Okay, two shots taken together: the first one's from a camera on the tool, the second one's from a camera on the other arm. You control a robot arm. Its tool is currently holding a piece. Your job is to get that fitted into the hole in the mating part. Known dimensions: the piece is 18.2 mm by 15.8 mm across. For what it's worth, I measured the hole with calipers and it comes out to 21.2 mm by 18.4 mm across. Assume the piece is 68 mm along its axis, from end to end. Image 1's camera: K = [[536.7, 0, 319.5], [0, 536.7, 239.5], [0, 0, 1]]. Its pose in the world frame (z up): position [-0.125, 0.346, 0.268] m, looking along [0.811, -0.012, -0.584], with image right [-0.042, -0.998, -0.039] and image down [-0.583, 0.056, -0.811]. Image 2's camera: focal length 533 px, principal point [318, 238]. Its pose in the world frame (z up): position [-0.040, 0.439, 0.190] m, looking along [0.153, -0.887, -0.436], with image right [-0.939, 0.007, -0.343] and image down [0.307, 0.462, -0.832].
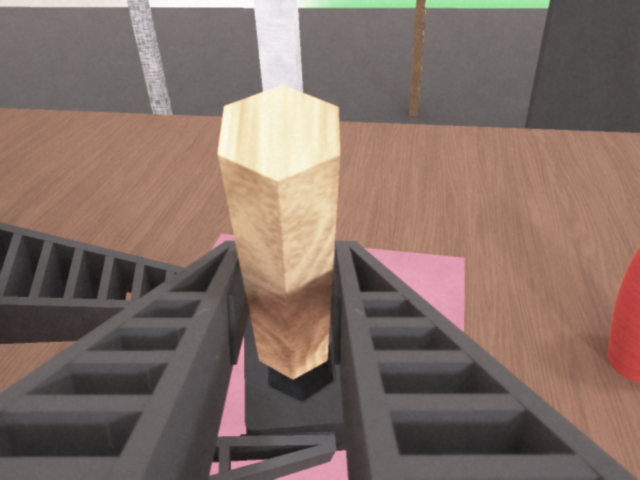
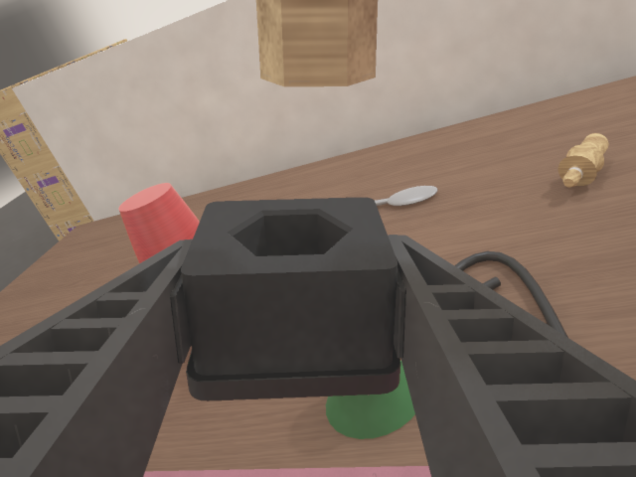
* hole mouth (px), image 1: [299, 364]
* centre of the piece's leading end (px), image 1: [293, 342]
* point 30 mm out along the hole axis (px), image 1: [297, 315]
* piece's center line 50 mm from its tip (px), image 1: [285, 212]
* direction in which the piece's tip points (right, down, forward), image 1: [-0.01, 0.57, 0.82]
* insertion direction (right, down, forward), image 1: [-0.01, 0.57, 0.82]
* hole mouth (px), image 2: [290, 230]
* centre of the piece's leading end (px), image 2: [317, 78]
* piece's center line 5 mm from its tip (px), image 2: [317, 44]
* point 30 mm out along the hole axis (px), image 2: [283, 58]
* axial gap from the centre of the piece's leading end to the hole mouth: 27 mm
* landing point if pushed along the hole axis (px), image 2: [320, 232]
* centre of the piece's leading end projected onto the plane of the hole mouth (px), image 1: [296, 382]
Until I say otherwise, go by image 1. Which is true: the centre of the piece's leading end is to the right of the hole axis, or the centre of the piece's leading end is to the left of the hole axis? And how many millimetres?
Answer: left, 1 mm
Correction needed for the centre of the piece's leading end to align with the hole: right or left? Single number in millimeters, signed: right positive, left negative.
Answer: 1
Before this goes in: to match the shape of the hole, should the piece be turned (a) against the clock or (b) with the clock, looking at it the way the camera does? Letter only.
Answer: a
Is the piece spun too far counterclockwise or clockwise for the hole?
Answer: Clockwise
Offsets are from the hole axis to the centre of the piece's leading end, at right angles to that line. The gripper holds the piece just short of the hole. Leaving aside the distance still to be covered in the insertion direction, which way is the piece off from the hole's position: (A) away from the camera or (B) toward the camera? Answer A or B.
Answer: B
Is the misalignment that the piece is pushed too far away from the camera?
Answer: No
